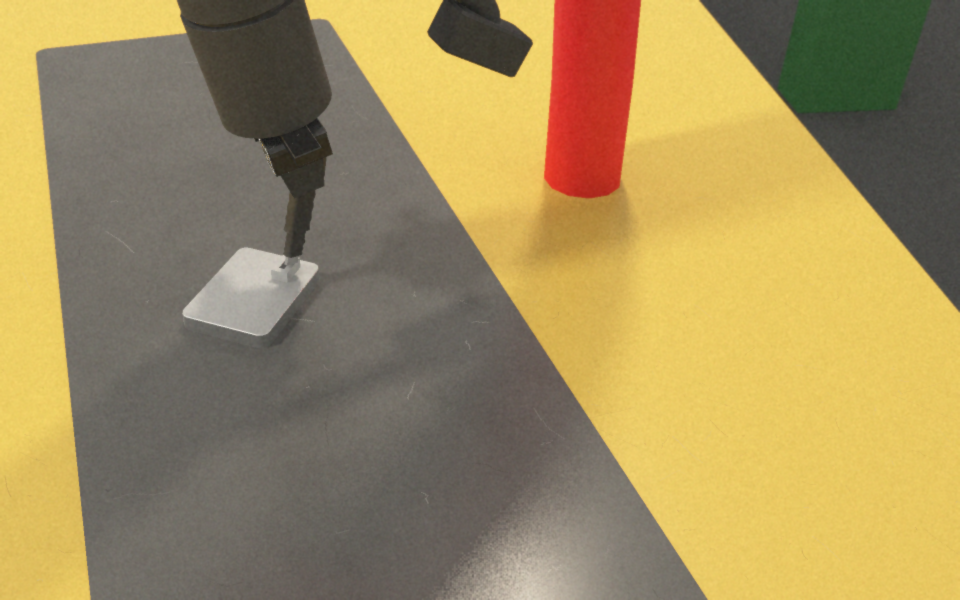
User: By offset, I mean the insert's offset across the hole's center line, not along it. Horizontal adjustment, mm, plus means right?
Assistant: -3.3 mm

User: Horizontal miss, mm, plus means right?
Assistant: 3.3 mm

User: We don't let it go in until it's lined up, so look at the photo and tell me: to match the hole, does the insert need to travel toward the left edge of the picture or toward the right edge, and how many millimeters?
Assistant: Toward the left edge, 3.3 mm

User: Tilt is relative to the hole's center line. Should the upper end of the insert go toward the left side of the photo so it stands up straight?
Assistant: Yes

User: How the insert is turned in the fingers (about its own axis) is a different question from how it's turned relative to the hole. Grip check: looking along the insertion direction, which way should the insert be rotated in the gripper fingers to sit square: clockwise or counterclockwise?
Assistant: Clockwise

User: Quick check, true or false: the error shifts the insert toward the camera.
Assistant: True

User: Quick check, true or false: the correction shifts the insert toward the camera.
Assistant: False

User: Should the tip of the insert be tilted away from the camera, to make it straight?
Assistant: Yes

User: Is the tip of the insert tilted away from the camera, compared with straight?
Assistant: No

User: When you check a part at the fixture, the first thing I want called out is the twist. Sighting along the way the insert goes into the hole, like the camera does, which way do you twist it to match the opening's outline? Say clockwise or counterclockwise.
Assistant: counterclockwise
